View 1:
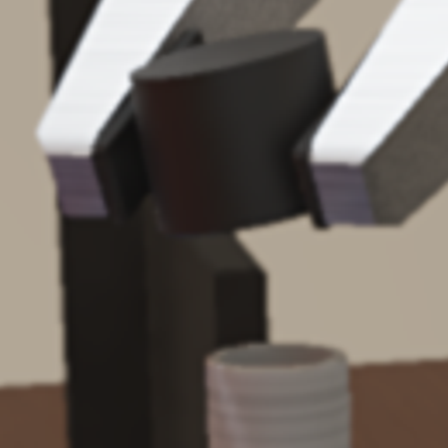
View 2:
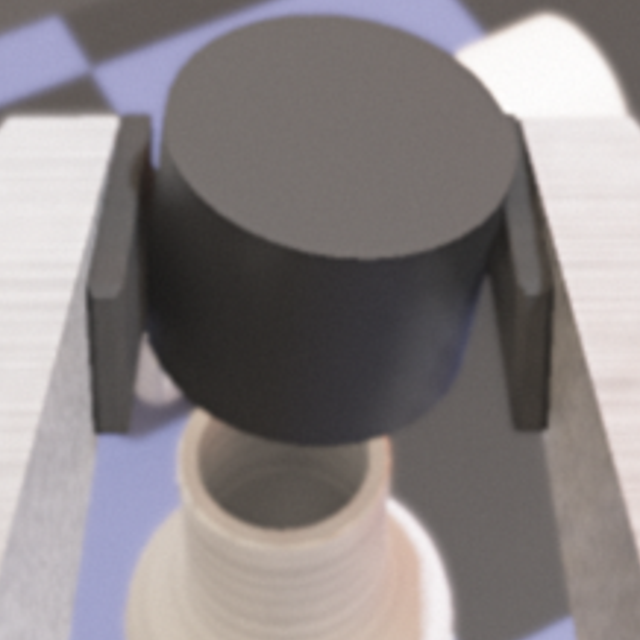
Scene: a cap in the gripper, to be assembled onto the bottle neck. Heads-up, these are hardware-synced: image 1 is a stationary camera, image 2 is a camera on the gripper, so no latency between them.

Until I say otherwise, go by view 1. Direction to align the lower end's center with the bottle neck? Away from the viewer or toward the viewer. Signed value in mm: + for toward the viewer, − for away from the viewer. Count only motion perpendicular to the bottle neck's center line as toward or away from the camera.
1
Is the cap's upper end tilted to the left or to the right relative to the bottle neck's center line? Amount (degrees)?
Left, 9°
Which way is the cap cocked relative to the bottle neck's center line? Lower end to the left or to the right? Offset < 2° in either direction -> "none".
Right
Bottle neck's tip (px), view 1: (276, 356)
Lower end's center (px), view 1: (257, 211)
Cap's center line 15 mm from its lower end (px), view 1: (225, 52)
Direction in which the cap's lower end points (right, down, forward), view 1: [0.23, 0.95, 0.20]
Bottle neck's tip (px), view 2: (283, 455)
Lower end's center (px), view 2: (304, 320)
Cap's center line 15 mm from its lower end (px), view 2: (341, 128)
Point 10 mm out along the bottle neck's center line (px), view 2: (280, 359)
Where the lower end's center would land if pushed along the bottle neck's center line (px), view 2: (306, 452)
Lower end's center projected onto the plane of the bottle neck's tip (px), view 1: (262, 355)
